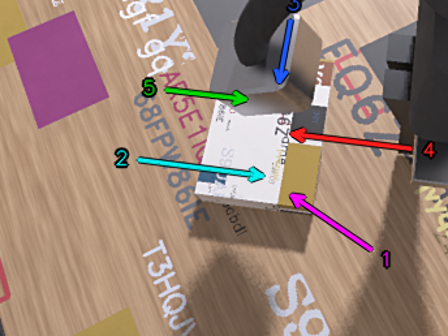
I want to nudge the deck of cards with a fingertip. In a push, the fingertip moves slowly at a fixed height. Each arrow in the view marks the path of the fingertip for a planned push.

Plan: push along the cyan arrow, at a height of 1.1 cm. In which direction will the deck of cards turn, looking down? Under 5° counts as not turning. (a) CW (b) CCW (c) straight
b
